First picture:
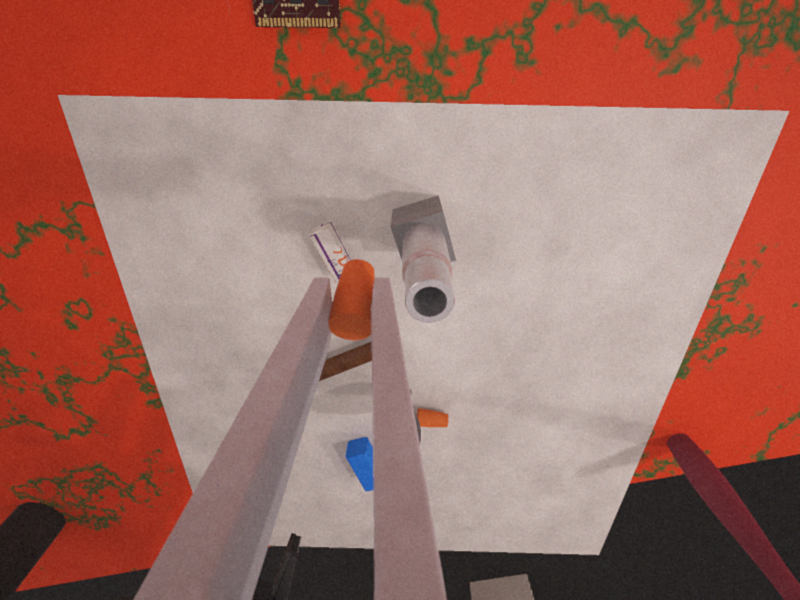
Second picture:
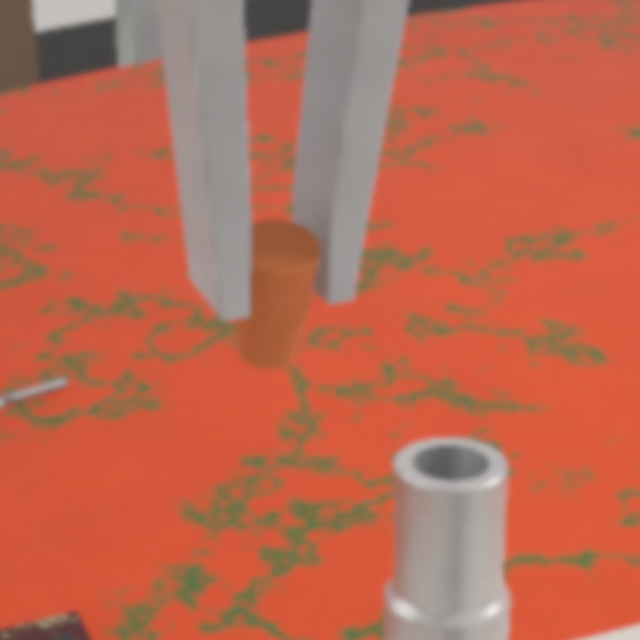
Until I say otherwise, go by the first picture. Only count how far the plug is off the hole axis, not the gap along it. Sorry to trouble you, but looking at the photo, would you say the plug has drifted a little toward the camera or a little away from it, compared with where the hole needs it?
toward
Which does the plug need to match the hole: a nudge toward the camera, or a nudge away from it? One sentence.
It needs a nudge away from the camera.
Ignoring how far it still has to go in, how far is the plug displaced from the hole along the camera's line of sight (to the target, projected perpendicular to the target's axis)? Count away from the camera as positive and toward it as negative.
-22 mm
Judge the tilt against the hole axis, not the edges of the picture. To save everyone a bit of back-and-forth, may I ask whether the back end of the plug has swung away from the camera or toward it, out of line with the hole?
Away
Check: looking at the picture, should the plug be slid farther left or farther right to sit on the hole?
Farther right
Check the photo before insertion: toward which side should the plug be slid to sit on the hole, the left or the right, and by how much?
The right, 28 mm
